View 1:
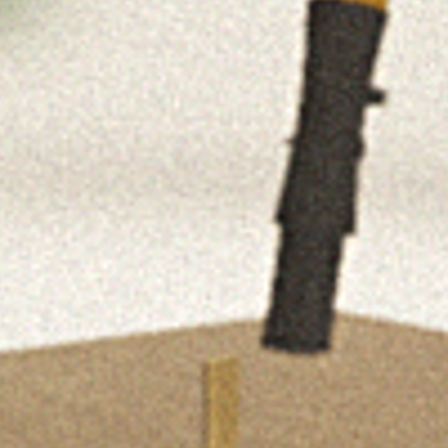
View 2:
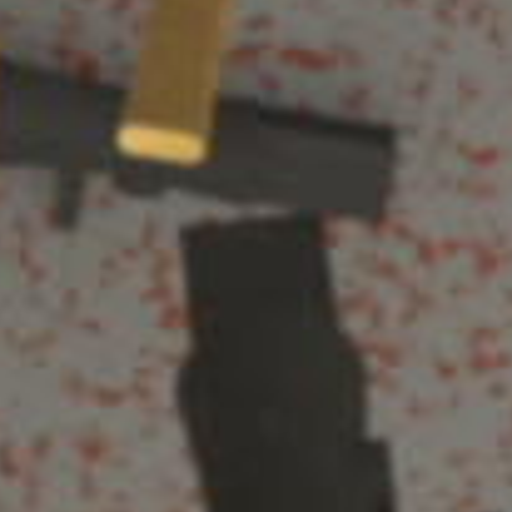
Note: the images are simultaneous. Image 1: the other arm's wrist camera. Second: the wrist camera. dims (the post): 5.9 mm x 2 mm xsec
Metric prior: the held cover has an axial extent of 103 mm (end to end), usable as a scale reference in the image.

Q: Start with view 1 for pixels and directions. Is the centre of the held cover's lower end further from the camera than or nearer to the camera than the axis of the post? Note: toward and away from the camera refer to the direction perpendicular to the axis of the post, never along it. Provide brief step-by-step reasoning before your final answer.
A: View 1: leading end at (295, 351), post at (222, 358)
View 2: leading end at (253, 252), post at (161, 144)
Let g be the gap along the axis, d the offset away from view 1's camera, and s the offset to the right in view 1
s ≈ 9.8 mm
In view 1 it looks 1.0 mm out along the axis: 0.98 g + 0.2 d - 0.01 s = 1.0
In view 2 it looks 5.8 mm out along the axis: 0.44 g - 0.66 d + 0.6 s = 5.8
Solving: g = 1.0 mm, d = 0.8 mm
Answer: further
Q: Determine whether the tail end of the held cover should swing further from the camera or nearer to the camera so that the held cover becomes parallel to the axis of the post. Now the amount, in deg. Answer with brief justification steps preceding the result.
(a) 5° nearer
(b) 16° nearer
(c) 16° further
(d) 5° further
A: If it were straight, the held cover would be seen about 79° from end-on
It's seen about 84° from end-on
Its tail end leans 84 - 79 = 5° further from the camera, so its leading end points nearer to the camera
Answer: a
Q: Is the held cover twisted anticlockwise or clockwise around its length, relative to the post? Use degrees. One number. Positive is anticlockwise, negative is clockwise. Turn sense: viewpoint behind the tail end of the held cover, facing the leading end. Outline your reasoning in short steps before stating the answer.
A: Across its leading end, its midline runs from (276, 347) to (314, 355)
Matched to the post, that would run from (279, 347) to (311, 355)
So it's rolled about 13° anticlockwise
Answer: 13
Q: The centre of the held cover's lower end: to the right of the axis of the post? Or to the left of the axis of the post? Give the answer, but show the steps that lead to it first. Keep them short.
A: Leading end at (295, 351), post at (222, 358)
Gap along the axis ≈ 1.0 mm
Pushed straight on, it lands at (294, 358)
Its miss has a component of 72.1 px to the right
Scale that way ≈ 7.36 px/mm
Offset = 72.1 / 7.36 = 9.8 mm
Answer: right
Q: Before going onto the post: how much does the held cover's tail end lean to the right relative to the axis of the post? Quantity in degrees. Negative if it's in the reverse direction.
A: 7
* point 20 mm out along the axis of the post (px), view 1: (225, 211)
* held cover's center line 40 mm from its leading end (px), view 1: (339, 63)
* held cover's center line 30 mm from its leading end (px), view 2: (288, 508)
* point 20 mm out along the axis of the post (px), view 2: (132, 286)
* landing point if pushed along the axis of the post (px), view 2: (254, 246)
